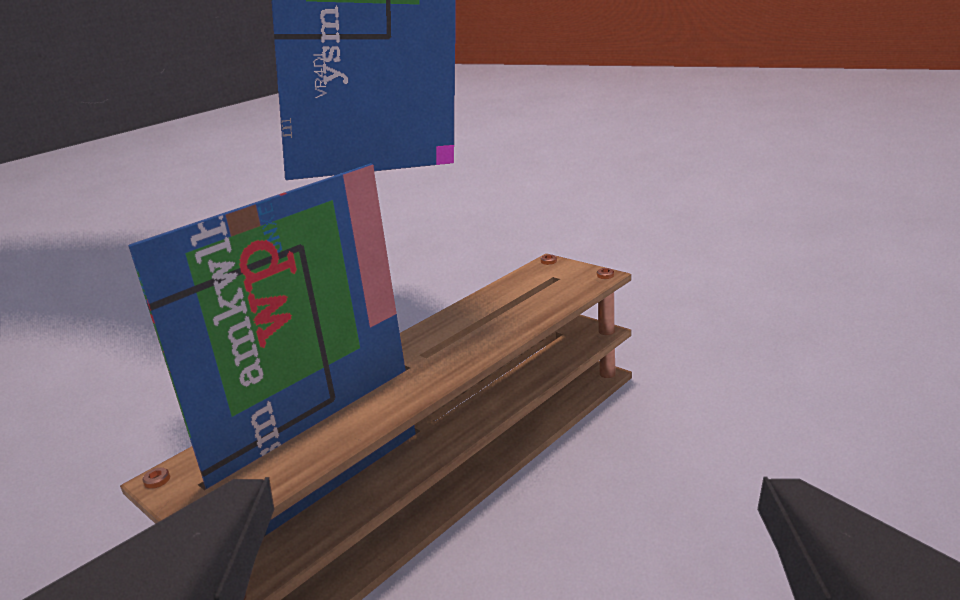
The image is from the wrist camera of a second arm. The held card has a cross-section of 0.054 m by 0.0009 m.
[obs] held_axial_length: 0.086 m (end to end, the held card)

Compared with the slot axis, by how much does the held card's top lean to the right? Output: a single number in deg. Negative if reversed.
7

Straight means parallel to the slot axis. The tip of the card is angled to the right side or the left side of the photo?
It is angled to the left side.

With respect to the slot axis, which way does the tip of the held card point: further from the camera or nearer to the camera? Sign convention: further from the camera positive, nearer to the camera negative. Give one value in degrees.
-3

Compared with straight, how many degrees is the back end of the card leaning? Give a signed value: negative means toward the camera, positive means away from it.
+3°

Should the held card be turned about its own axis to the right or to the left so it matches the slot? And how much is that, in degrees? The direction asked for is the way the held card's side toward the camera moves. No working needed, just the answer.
14° right

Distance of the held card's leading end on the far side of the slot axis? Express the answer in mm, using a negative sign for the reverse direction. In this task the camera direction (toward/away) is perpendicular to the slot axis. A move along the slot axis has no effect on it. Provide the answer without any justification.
33

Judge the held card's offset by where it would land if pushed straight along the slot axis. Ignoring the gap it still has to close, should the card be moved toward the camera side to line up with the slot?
Yes

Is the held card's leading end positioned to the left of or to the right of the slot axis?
Left

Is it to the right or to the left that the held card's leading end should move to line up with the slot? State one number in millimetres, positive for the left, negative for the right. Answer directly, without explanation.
-29

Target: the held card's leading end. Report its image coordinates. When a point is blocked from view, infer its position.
(374, 171)

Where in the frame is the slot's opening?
(495, 314)

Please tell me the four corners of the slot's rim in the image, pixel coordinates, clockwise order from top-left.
(418, 355), (552, 277), (560, 279), (426, 358)

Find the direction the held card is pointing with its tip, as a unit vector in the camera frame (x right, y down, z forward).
[-0.02, 0.93, 0.37]

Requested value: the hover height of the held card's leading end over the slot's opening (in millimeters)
35

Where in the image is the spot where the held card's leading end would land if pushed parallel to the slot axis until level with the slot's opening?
(391, 280)
